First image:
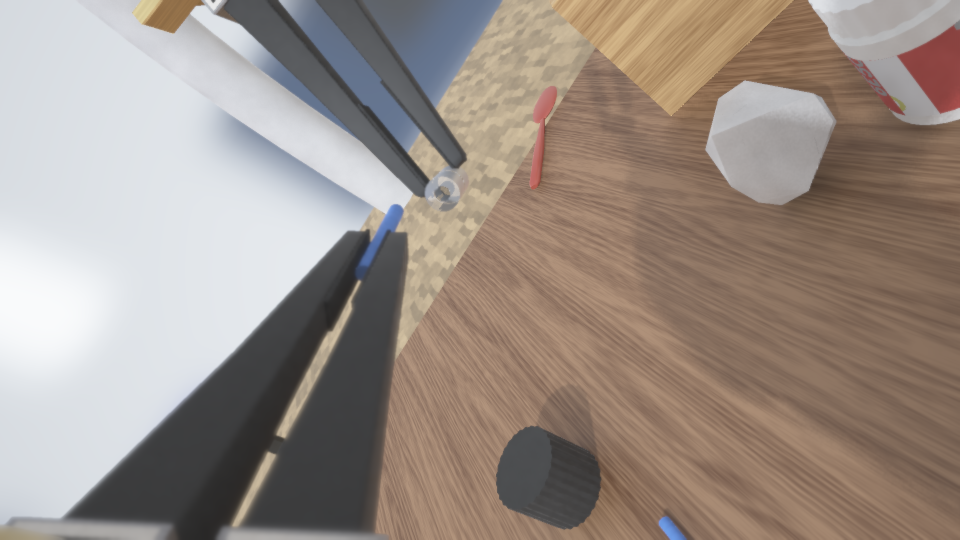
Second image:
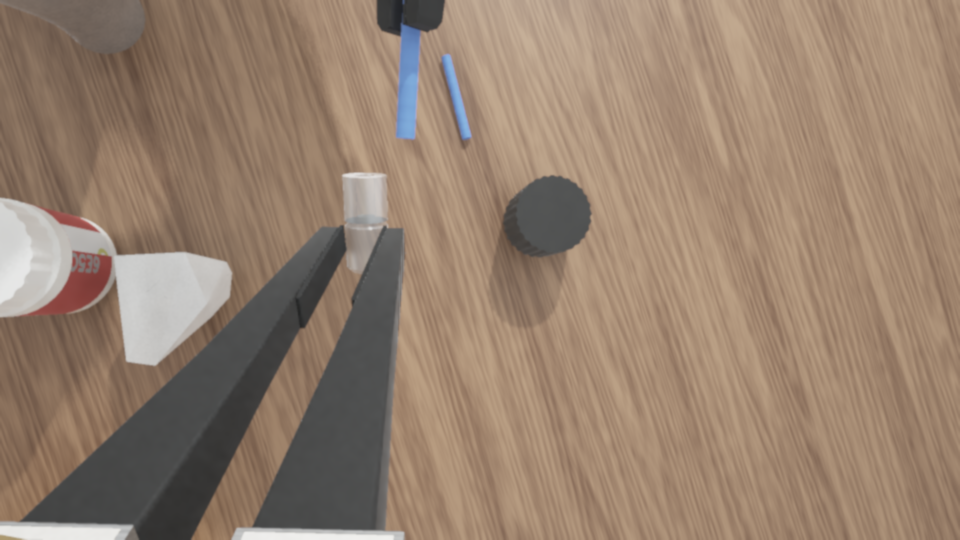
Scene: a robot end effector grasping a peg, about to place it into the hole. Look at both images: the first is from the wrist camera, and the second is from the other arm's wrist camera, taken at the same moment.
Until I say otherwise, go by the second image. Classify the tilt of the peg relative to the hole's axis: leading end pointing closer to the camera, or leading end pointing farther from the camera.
closer
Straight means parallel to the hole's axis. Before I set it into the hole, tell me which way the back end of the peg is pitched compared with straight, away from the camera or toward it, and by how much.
Away from the camera by 7°
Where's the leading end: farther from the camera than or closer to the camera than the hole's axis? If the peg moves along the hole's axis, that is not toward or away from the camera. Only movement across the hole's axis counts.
closer
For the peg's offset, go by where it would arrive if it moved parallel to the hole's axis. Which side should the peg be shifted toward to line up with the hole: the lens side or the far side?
the far side
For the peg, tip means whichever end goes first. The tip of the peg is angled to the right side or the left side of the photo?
It is angled to the left side.
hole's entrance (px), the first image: (442, 194)
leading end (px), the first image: (396, 210)
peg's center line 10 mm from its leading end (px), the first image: (389, 224)
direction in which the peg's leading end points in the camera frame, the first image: [0.05, -0.45, 0.89]
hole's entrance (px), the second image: (364, 175)
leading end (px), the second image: (405, 138)
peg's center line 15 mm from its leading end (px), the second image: (408, 70)
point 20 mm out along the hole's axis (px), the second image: (361, 89)
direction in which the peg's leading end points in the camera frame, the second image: [-0.07, 0.99, 0.14]
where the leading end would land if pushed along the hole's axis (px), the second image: (406, 178)
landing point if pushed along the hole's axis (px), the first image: (403, 204)
